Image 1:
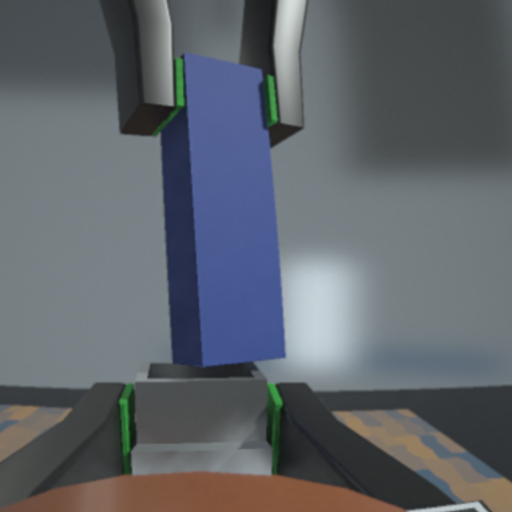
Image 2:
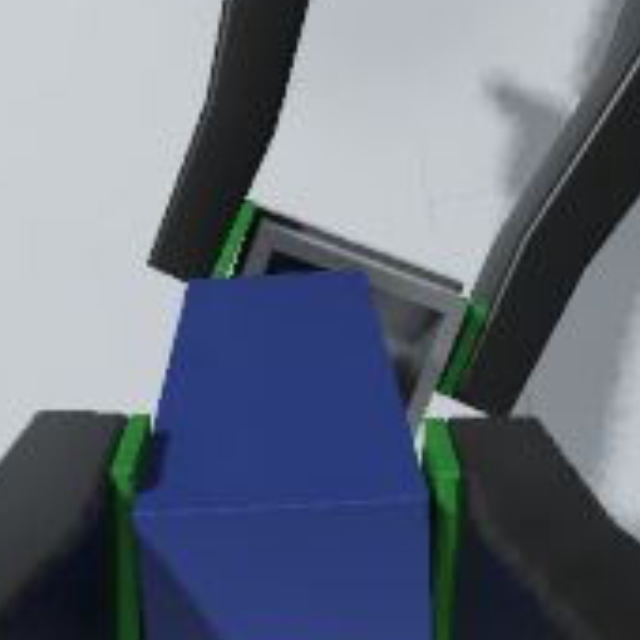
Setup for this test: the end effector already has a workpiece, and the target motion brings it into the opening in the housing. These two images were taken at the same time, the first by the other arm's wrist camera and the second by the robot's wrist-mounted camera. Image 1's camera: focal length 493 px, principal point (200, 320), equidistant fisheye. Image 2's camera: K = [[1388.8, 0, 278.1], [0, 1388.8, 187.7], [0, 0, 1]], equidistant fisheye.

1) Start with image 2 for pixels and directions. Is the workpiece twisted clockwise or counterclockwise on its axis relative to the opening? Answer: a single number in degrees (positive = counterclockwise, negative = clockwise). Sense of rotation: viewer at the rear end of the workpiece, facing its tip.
24
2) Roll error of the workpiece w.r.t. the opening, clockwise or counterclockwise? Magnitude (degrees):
counterclockwise, 24°
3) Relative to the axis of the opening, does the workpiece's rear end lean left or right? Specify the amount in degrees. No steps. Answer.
0°
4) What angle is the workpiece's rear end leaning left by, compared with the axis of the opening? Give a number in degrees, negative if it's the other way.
0
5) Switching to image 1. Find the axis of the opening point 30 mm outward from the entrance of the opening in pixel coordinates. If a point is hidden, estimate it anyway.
(198, 259)
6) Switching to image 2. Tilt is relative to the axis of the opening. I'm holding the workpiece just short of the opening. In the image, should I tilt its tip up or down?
Down
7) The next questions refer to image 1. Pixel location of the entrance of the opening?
(198, 369)
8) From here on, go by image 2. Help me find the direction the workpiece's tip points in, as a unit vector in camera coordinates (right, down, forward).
[-0.01, -0.17, 0.99]
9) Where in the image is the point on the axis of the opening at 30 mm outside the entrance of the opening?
(345, 380)
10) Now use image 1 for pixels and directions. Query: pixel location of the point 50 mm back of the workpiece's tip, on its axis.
(217, 184)
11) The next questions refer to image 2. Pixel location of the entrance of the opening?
(334, 345)
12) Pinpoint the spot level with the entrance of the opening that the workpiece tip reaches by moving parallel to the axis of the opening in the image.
(279, 333)
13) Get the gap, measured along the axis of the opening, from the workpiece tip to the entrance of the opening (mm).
2 mm
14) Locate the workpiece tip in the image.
(279, 335)
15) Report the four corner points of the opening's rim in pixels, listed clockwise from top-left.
(272, 248), (445, 313), (395, 440), (223, 377)
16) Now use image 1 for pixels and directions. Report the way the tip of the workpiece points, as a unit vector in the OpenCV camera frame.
[0.06, 1.00, -0.01]
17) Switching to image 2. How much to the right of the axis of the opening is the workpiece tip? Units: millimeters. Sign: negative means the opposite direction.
-8
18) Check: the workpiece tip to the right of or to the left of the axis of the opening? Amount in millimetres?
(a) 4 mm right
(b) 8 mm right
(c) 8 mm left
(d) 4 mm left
c
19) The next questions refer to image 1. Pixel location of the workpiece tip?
(228, 361)
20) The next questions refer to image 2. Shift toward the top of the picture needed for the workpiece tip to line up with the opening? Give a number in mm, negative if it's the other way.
-2
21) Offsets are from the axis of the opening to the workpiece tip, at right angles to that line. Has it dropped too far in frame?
No
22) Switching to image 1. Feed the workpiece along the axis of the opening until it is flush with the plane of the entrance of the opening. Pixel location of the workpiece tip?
(228, 368)
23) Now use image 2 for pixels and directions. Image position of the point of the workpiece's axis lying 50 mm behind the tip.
(283, 457)
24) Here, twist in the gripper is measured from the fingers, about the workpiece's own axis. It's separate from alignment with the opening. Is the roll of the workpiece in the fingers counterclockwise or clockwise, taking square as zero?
counterclockwise
